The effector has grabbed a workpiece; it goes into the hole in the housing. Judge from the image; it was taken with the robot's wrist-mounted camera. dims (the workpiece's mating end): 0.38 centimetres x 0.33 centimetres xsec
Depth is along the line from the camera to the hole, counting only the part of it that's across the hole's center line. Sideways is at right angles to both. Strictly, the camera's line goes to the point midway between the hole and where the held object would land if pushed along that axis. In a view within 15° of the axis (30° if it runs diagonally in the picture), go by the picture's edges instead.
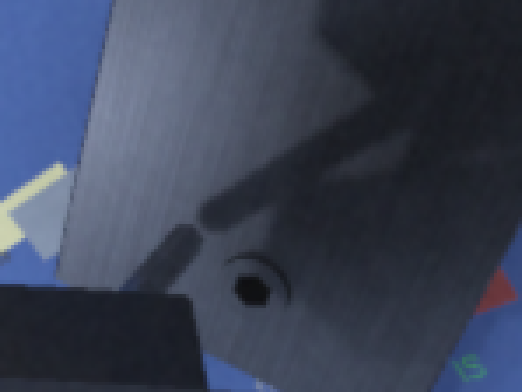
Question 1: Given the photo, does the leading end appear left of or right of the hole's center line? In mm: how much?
left, 8.5 mm
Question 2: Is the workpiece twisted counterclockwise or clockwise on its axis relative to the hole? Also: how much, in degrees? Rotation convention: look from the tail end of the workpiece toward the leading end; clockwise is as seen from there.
Hard to tell from this view: probably between 21 deg clockwise and 9 deg counterclockwise. I'd look again from closer, or from another side.
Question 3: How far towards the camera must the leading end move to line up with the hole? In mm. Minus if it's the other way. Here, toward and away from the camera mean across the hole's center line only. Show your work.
Leading end at (189, 237), hole at (251, 290)
Gap along the axis ≈ 1.3 mm
Pushed straight in, it lands at (194, 231)
Its miss has a component of 13.0 px closer to the camera
Scale that way ≈ 7.4 px/mm
Offset = 13.0 / 7.4 = 1.8 mm
=> -1.8
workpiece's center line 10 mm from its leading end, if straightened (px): (148, 287)
